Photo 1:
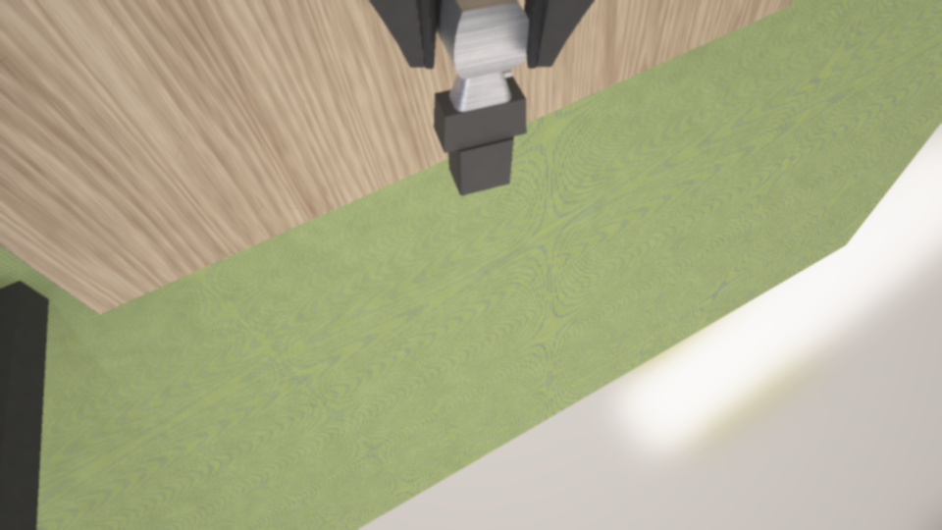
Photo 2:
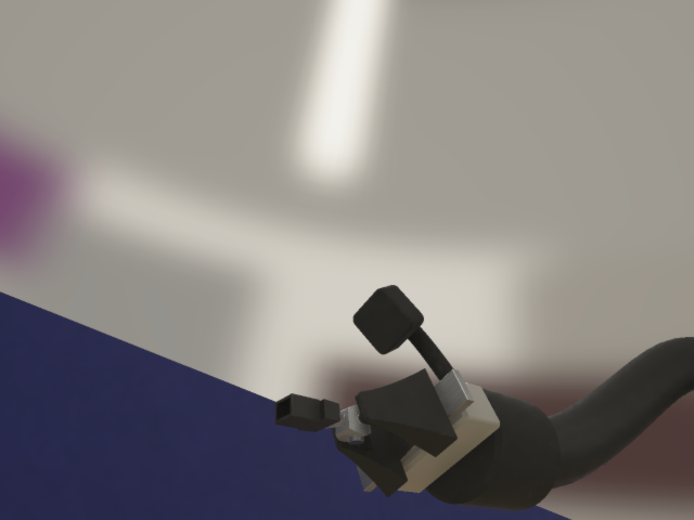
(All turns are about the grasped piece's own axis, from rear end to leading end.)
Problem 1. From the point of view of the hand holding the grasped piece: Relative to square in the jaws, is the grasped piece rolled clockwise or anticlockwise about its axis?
Anticlockwise
